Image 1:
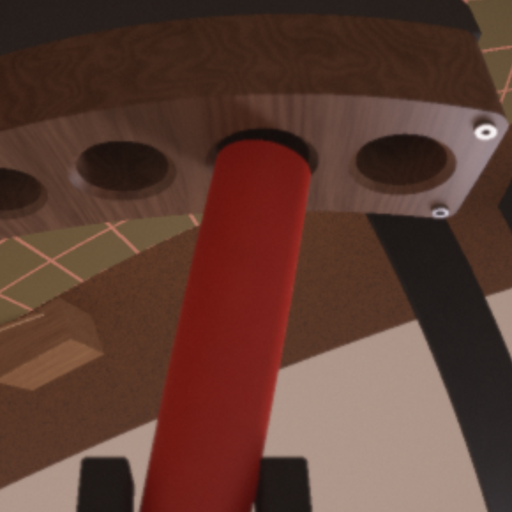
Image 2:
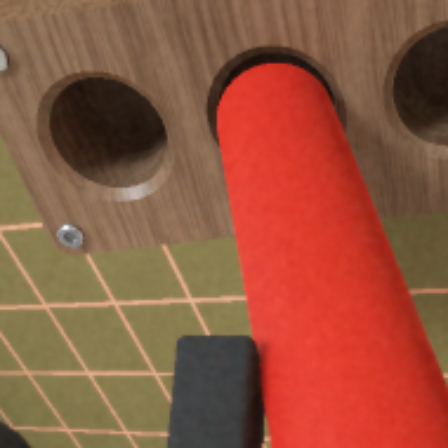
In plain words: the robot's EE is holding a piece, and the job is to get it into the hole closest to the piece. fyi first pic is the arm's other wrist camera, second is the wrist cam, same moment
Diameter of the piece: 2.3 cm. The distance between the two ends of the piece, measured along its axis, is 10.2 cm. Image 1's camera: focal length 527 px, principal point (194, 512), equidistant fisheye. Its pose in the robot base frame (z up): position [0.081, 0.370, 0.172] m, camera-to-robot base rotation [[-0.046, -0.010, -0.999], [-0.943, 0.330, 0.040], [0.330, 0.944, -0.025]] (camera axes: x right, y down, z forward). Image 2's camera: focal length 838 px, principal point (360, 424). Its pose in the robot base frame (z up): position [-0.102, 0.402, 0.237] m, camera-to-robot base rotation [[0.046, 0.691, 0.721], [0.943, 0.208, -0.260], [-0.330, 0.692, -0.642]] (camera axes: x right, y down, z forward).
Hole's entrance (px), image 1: (262, 162)
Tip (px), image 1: (262, 169)
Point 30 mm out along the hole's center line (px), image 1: (268, 267)
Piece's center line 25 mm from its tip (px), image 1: (246, 254)
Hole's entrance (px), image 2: (277, 117)
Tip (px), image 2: (276, 122)
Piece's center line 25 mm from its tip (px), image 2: (294, 184)
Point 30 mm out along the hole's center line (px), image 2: (264, 193)
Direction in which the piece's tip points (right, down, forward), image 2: [-0.19, -0.69, 0.70]
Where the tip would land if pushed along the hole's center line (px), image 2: (277, 117)
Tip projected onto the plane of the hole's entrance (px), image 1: (262, 162)
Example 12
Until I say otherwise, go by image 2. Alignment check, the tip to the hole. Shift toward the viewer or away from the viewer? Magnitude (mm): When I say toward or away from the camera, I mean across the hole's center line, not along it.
0.0 mm
